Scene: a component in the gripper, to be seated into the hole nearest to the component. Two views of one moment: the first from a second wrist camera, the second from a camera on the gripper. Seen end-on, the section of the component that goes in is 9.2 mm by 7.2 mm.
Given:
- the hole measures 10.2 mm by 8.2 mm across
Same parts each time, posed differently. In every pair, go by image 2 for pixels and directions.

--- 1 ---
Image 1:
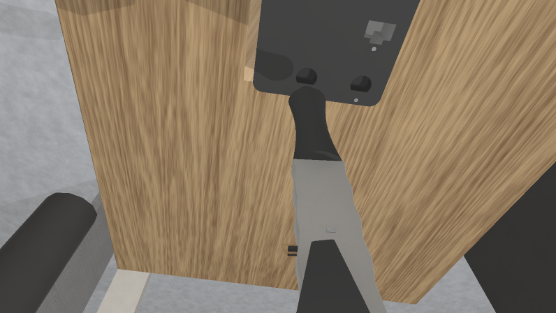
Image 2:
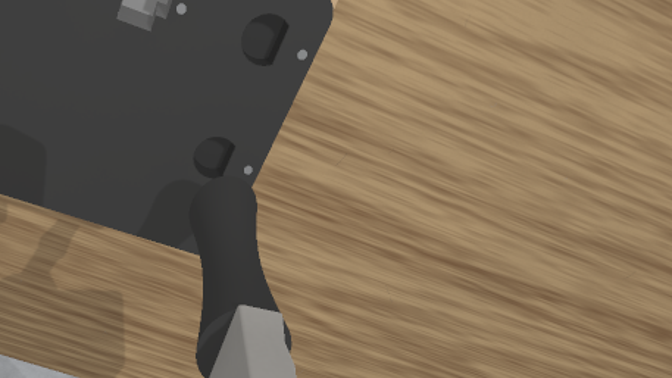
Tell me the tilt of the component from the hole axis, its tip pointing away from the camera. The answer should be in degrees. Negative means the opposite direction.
0
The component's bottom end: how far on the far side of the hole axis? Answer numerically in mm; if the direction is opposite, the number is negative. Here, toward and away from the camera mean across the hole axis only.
1.4
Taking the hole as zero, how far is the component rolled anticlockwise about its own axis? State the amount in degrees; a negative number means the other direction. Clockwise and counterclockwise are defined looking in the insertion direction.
6
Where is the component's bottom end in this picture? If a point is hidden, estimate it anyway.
(220, 198)
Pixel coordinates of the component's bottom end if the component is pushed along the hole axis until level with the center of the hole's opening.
(215, 164)

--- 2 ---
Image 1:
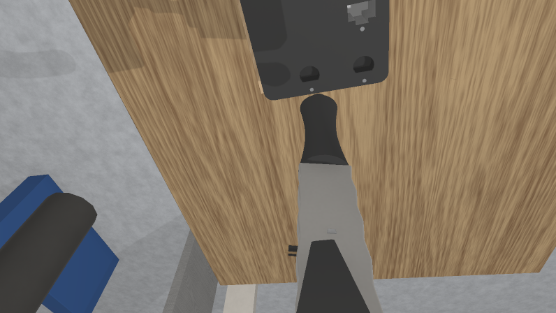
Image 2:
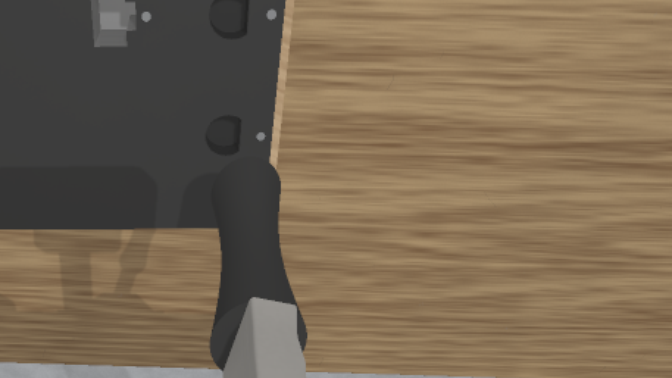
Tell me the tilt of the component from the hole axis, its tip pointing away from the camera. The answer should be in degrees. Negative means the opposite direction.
-1
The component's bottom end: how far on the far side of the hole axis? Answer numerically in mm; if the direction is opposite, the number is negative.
-1.6
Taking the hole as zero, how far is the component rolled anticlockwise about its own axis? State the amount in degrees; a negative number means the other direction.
-12
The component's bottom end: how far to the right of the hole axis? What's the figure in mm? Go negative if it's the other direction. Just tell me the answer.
1.9
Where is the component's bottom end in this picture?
(244, 178)
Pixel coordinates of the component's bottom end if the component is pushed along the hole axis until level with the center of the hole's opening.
(233, 128)

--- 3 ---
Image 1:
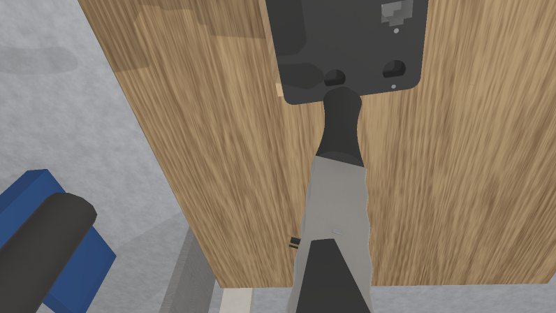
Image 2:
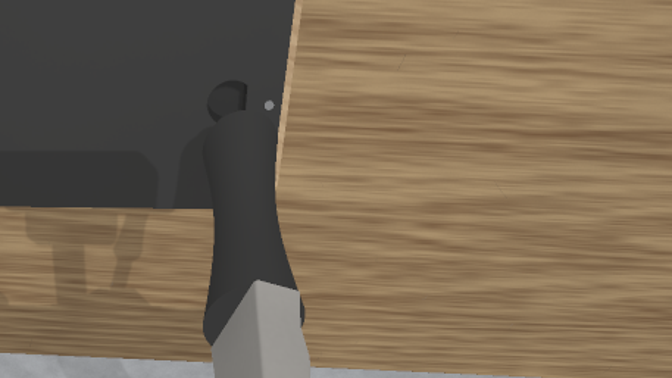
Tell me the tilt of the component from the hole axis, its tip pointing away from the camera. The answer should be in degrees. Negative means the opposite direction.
-8
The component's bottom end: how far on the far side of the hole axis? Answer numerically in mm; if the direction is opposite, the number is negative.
-1.4
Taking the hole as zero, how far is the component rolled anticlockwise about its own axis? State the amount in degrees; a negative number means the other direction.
-18
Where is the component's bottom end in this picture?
(238, 130)
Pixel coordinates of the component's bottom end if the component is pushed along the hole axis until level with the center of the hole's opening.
(231, 98)
